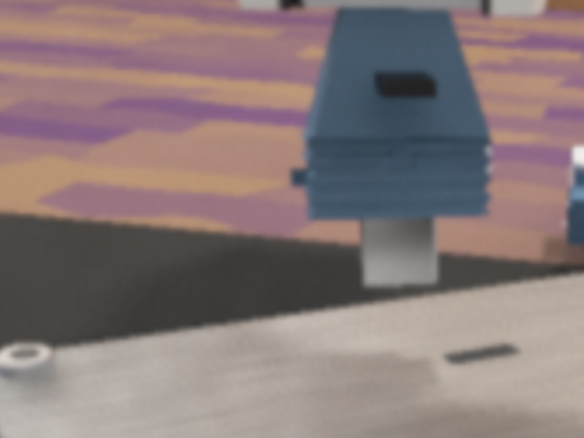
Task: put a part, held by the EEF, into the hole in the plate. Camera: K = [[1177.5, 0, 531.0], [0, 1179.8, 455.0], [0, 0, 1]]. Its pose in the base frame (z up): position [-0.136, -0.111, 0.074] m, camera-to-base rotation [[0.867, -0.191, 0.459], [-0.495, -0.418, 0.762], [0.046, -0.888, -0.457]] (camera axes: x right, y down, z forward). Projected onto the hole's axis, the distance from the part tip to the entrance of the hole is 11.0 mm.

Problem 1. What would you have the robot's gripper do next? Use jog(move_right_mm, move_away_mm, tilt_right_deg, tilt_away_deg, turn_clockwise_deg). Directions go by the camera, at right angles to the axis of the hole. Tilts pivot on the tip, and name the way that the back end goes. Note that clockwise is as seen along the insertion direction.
jog(10.4, 4.7, 1, -4, -17)
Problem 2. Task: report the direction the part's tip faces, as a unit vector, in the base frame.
[-0.01, -0.08, -1.00]
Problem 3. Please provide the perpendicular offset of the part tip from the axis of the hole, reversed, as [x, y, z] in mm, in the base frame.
[11.4, -0.4, 0.0]
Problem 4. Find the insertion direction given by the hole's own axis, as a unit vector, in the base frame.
[0.00, 0.00, -1.00]
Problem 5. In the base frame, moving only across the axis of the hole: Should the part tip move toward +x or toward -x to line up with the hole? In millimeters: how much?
11 mm +x
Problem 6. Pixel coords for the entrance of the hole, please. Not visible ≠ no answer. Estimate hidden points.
[482, 353]
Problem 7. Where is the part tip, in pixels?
[399, 282]
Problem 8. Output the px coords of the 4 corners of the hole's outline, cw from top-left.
[439, 354], [509, 343], [524, 353], [453, 365]
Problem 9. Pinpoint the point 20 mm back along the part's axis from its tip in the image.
[395, 110]
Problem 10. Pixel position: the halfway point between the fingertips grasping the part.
[393, 10]
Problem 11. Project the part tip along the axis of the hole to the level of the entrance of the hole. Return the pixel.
[400, 366]
